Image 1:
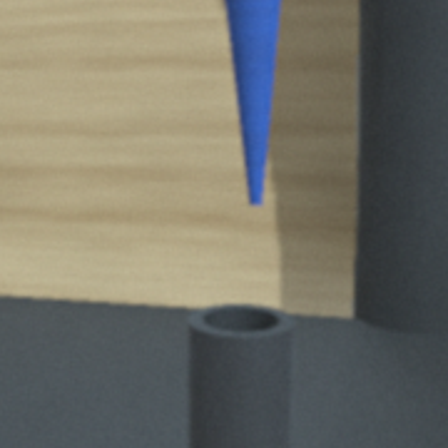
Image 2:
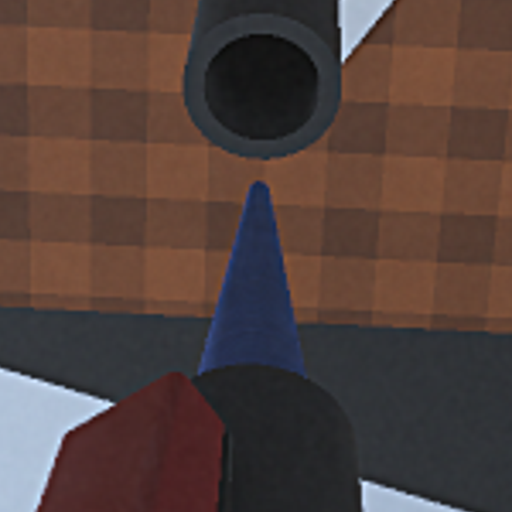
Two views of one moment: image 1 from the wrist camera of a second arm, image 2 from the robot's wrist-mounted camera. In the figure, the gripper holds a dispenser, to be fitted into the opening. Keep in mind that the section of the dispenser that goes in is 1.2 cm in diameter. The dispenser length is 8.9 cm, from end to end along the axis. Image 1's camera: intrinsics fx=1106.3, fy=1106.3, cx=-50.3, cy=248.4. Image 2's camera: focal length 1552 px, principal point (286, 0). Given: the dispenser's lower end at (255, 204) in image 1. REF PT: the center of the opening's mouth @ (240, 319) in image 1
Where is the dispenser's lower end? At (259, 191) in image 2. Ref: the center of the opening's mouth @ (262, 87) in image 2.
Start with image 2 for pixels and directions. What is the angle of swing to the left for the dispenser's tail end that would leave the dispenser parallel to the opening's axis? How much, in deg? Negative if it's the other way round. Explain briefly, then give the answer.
Leading end at (259, 191)
50 mm back along its center line: (249, 461)
If it were straight, that would be at (235, 471)
The difference has a component of 12.1 px to the right
At about 11.96 px/mm, that's 12.1 / 11.96 = 1.0 mm
Its tail end leans asin(1.0 / 50) = 1° that way, so its leading end points to the left
Answer: 1

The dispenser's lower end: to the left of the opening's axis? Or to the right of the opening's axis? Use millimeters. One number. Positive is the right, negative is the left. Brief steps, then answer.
Leading end at (259, 191), opening at (262, 87)
Gap along the axis ≈ 22.7 mm
Pushed straight in, it lands at (266, 107)
Its miss has a component of 5.6 px to the right
Scale that way ≈ 7.86 px/mm
Offset = 5.6 / 7.86 = 0.7 mm
Answer: 0.7

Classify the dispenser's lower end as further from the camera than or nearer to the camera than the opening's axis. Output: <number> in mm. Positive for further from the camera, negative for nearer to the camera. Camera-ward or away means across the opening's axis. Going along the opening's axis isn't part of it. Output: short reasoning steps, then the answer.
Image 2: leading end at (259, 191), opening at (262, 87)
Image 1: leading end at (255, 204), opening at (240, 319)
Let g be the gap along the axis, d the offset away from image 2's camera, and s the offset to the right in image 2
s ≈ 0.7 mm
In image 2 it looks 11.7 mm out along the axis: 0.41 g + 0.91 d = 11.7
In image 1 it looks 21.8 mm out along the axis: 0.95 g + 0.04 d + 0.32 s = 21.8
Solving: g = 22.6 mm, d = 2.7 mm
Answer: 2.7
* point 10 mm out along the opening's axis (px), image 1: (241, 270)
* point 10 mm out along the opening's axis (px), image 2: (258, 121)
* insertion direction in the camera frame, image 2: [0.02, -0.36, 0.93]
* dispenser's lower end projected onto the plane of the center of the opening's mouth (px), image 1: (254, 318)

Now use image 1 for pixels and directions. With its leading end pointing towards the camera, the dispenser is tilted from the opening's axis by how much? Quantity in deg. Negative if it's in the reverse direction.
1
